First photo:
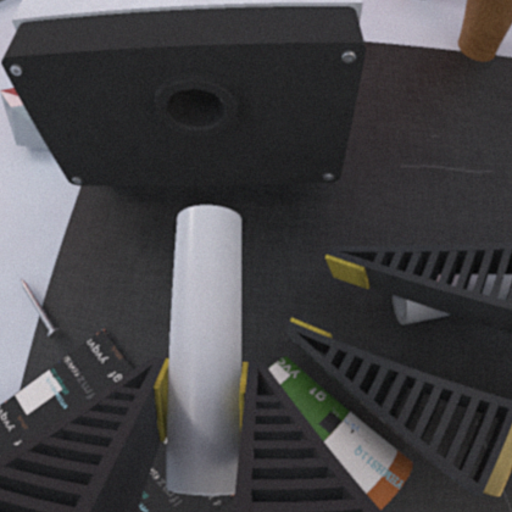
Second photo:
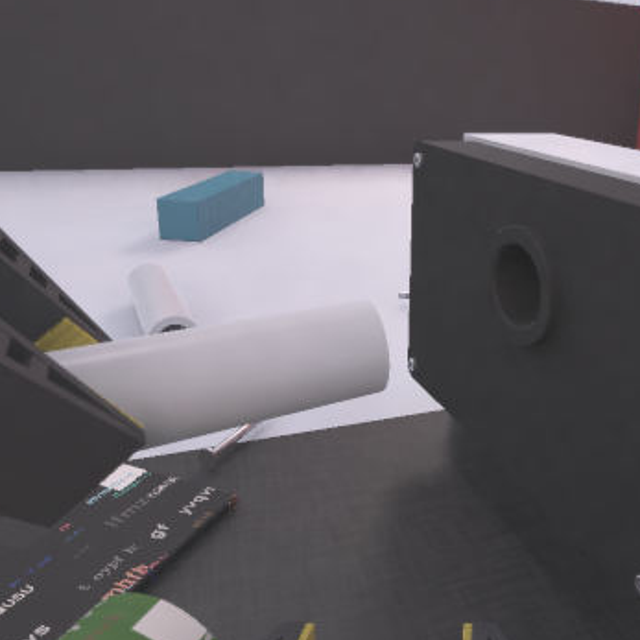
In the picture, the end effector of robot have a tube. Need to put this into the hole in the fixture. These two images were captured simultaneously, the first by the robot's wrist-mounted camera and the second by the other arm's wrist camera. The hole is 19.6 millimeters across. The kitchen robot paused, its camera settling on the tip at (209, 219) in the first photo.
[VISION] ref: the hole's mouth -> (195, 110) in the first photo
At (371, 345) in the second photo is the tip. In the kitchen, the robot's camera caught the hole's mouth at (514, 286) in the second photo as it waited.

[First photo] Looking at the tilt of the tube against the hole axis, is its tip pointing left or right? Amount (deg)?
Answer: 0.2° left
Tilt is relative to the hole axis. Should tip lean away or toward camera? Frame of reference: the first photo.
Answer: away
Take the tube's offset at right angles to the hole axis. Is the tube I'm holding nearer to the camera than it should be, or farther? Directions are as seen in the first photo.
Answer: It's farther than it should be.
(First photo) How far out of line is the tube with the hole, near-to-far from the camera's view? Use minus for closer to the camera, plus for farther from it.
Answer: +4.8 mm
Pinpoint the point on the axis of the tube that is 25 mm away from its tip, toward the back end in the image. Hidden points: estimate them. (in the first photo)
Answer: (206, 300)
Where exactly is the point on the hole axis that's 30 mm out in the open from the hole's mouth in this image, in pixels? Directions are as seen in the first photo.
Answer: (188, 186)
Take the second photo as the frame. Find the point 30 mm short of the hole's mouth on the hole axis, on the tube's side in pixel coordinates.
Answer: (397, 303)
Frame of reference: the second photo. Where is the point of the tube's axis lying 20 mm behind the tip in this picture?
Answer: (271, 366)
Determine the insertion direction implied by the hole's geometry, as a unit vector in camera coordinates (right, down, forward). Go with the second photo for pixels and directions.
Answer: [0.86, -0.10, 0.50]
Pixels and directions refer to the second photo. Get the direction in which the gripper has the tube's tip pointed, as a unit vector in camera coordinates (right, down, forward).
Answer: [0.86, -0.14, 0.49]
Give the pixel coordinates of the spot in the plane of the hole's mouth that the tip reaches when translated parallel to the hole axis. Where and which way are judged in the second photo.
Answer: (526, 318)
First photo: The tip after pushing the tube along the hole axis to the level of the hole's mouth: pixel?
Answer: (214, 121)
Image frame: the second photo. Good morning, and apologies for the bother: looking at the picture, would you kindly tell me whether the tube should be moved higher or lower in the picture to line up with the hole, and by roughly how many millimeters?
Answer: Higher, by 7.8 mm
